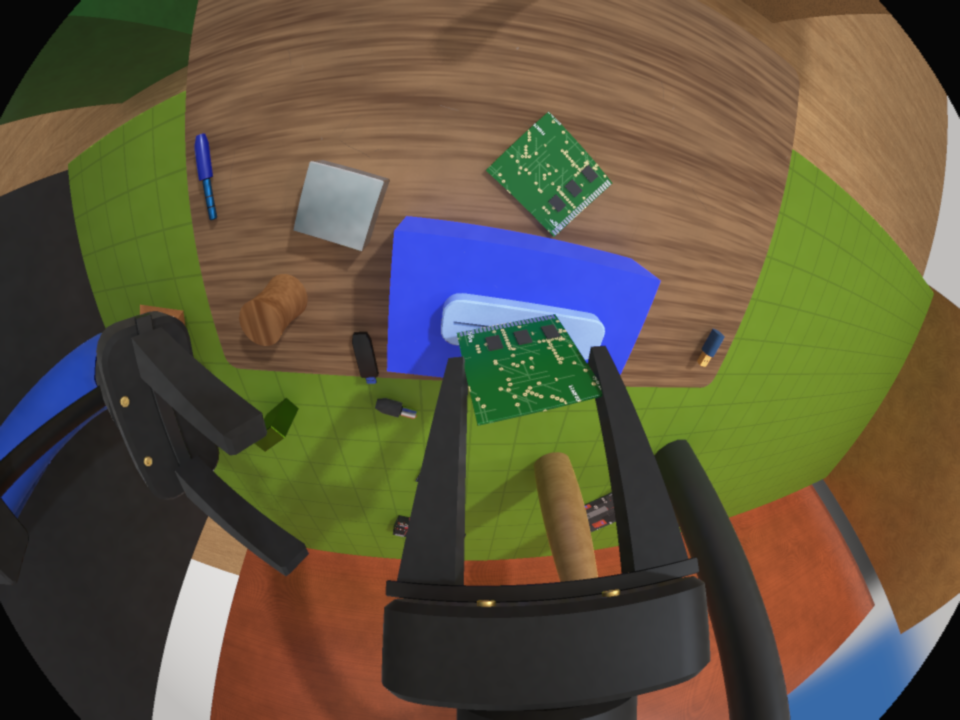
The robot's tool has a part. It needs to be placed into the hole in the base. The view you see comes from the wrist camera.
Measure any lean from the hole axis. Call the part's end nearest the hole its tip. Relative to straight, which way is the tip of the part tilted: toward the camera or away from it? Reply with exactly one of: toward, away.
toward

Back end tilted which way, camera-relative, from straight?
Away from the camera.

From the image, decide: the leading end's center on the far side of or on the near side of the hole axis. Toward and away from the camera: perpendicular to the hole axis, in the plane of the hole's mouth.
Near side

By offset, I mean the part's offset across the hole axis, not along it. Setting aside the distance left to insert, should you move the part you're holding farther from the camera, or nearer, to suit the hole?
Farther

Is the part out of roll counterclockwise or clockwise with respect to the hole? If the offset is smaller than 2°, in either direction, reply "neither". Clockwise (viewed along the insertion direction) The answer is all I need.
Counterclockwise

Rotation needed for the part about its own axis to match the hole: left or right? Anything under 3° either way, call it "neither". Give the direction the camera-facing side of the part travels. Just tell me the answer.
Right

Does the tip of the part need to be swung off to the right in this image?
Yes.

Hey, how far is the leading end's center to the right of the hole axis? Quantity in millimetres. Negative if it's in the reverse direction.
2.8

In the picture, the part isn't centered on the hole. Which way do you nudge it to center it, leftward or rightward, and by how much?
Leftward, 2.8 mm
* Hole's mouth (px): (502, 329)
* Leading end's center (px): (507, 323)
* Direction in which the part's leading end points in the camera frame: [-0.18, -0.63, 0.75]
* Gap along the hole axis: 4.8 mm
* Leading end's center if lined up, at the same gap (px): (503, 333)
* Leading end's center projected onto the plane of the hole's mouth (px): (505, 319)
